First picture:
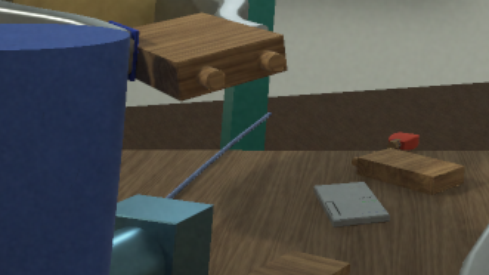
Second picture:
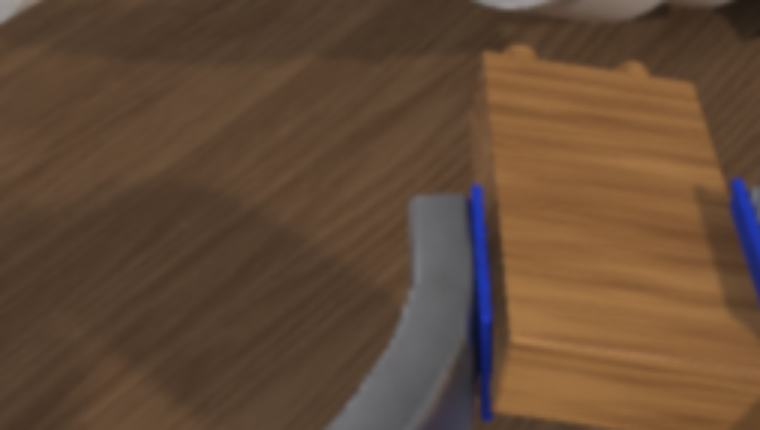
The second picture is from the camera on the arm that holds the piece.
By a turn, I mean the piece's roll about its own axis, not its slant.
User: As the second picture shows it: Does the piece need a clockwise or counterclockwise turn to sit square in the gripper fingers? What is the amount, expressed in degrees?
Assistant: Counterclockwise, 11°

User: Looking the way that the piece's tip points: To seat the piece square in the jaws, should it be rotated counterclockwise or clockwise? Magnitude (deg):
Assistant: Counterclockwise, 11°

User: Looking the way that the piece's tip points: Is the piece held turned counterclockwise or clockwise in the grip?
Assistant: Clockwise

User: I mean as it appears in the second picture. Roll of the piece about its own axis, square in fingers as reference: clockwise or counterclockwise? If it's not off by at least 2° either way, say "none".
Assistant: Clockwise
